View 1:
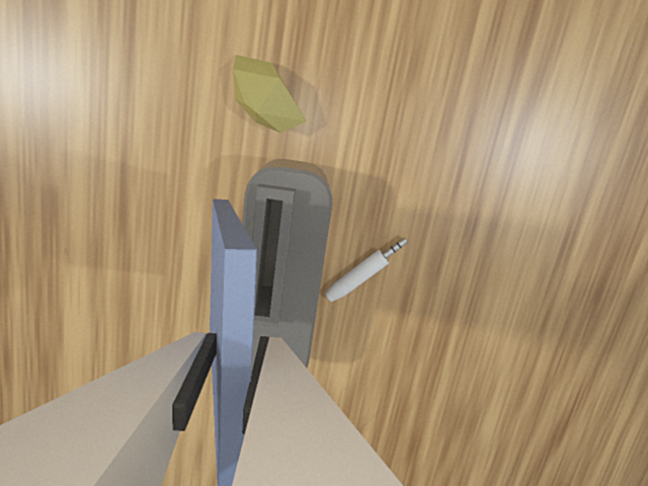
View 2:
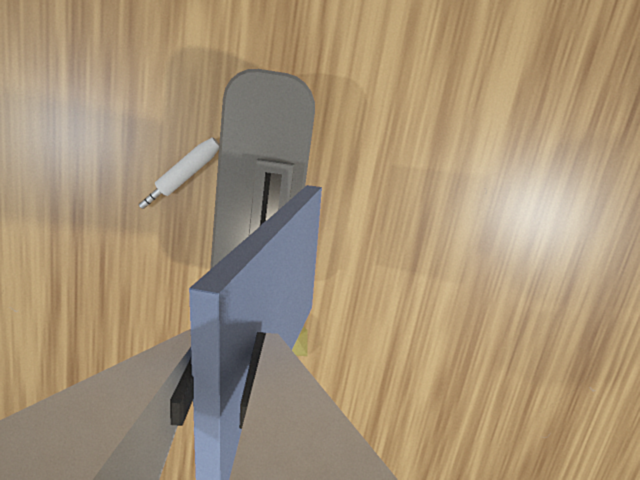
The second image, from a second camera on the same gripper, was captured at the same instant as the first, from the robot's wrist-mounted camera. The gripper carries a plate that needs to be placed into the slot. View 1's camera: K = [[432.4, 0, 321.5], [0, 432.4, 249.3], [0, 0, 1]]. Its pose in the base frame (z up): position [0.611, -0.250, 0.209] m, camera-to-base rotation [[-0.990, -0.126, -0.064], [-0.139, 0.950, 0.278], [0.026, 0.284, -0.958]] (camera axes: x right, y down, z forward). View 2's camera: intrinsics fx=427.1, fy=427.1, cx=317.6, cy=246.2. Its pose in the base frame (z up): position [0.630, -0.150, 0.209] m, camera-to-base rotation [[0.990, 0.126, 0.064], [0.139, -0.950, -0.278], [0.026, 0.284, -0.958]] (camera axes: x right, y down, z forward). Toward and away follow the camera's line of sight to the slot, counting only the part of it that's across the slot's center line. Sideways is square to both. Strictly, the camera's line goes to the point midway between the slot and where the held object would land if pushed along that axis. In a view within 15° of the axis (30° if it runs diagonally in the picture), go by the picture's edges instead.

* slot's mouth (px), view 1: x=268, y=260
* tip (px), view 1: x=218, y=264
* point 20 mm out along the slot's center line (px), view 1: x=262, y=277
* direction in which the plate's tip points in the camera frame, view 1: [-0.26, -0.21, 0.94]
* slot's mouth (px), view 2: x=266, y=235
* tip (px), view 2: x=309, y=249
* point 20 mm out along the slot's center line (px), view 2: x=261, y=249
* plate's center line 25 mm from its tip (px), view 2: x=291, y=276
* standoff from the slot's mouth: 1.2 cm
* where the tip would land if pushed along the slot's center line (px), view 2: x=309, y=240
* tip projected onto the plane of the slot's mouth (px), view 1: x=224, y=254

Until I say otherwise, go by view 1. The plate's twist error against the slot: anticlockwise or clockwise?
The twist error is anticlockwise.

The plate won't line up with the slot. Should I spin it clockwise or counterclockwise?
Spin it 3° clockwise.

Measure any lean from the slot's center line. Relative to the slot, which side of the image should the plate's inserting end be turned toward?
Right

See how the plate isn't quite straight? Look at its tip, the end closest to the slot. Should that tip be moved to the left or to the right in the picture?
Right

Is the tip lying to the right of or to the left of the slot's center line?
left

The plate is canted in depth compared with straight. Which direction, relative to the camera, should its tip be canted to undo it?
Toward the camera

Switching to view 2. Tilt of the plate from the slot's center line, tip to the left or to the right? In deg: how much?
13° right

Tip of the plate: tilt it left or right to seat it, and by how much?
Left by 13°
